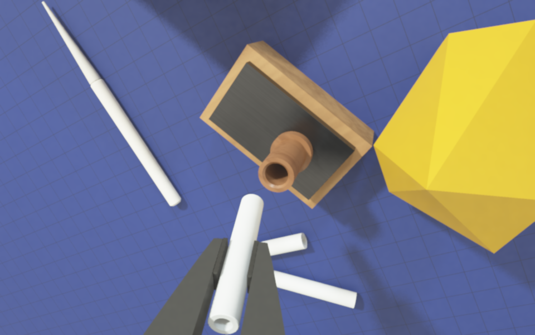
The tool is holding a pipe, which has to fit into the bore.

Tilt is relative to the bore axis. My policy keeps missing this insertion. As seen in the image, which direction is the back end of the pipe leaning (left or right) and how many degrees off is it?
Right, 9.3 degrees
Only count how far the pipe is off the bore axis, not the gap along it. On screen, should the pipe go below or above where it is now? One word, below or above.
above
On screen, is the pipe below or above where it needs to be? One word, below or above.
below
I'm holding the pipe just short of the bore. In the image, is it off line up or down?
down
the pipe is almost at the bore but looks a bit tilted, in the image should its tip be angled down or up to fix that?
its tip should be angled down.
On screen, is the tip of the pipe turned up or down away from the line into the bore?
up
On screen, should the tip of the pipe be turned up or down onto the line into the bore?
down
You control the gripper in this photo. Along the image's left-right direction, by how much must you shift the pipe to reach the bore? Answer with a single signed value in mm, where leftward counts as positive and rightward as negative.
-8.1 mm
